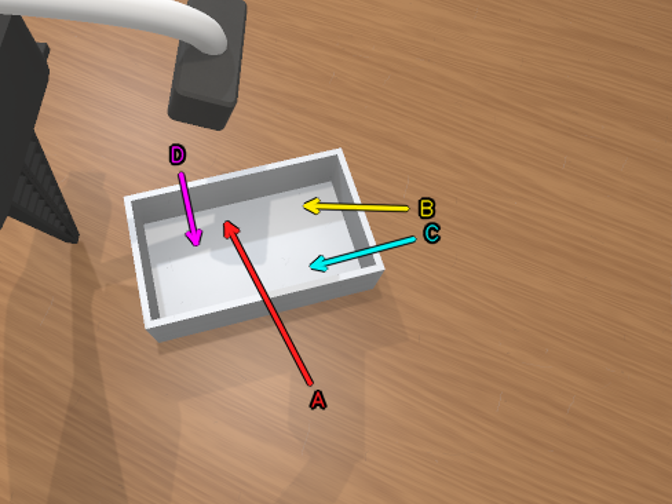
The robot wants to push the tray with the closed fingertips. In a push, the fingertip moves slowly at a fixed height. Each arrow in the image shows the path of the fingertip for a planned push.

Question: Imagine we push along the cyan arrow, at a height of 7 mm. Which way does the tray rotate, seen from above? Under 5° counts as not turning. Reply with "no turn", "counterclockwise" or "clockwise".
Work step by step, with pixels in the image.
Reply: The push goes from (413, 239) to (312, 266).
In the image, it goes mostly left.
The center of mass is at (251, 247).
The push's line passes below the center of mass.
Pushing left, below the center of mass, turns it clockwise.
Answer: clockwise
